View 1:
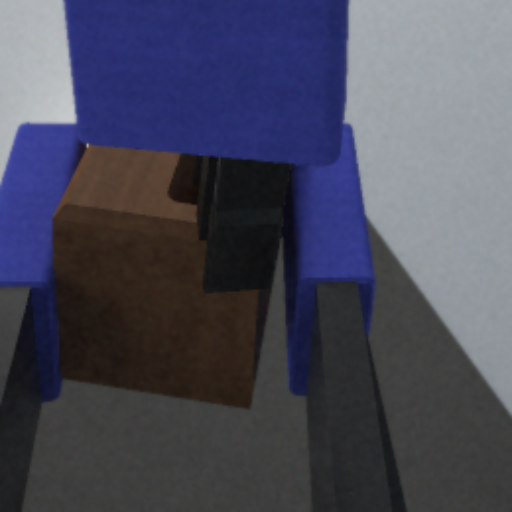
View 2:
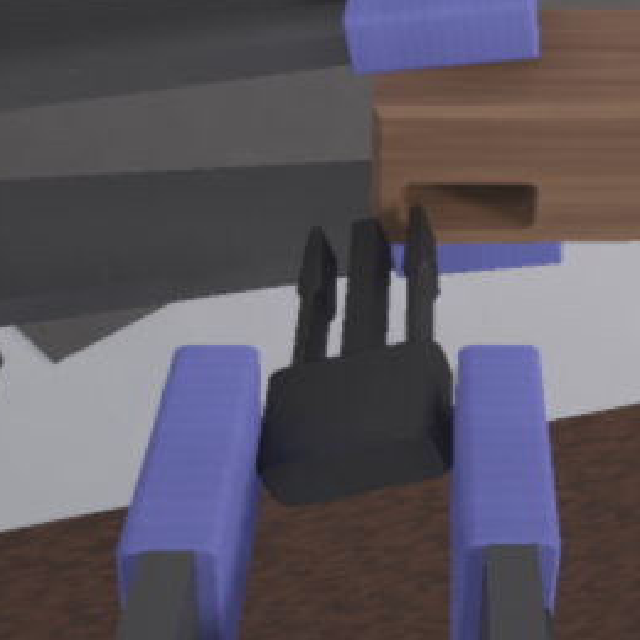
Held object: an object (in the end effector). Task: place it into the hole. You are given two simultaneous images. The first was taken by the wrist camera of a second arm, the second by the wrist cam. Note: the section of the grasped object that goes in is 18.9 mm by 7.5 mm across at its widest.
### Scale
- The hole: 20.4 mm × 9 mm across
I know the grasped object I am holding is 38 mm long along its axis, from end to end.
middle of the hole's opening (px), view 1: (216, 148)
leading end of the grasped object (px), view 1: (228, 228)
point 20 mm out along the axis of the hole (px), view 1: (222, 20)
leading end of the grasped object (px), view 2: (372, 233)
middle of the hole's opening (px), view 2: (468, 207)
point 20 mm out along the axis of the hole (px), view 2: (475, 309)
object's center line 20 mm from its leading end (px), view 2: (364, 347)
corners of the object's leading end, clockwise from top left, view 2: (308, 228), (421, 203), (435, 238), (325, 263)
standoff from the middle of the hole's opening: 1 mm
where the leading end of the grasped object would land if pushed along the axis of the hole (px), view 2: (372, 230)
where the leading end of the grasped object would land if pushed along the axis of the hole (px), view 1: (228, 233)
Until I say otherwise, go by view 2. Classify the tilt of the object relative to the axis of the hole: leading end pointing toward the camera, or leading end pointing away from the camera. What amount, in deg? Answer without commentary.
4° toward
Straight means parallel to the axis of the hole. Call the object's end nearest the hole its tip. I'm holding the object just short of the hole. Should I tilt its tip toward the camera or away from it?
Away from the camera.
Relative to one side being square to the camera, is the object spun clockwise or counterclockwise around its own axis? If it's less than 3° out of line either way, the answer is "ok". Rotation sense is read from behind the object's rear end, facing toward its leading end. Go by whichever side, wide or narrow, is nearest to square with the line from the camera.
counterclockwise
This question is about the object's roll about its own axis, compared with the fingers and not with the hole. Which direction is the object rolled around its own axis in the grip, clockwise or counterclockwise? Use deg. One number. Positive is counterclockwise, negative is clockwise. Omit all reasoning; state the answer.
18
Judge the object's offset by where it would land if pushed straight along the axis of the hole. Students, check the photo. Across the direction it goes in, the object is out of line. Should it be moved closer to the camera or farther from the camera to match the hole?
Closer
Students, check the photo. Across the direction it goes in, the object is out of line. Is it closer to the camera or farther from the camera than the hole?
Farther
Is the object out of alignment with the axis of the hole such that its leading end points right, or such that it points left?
right
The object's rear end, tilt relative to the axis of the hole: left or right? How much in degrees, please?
2° left
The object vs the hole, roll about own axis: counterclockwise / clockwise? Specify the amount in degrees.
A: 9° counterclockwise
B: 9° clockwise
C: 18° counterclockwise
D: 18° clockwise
C
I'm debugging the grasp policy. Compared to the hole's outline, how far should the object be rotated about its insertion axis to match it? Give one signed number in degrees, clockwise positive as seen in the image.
18°
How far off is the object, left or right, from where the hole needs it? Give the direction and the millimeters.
14 mm left
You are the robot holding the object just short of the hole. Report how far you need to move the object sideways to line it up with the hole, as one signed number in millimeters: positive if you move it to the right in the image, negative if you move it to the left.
+14 mm
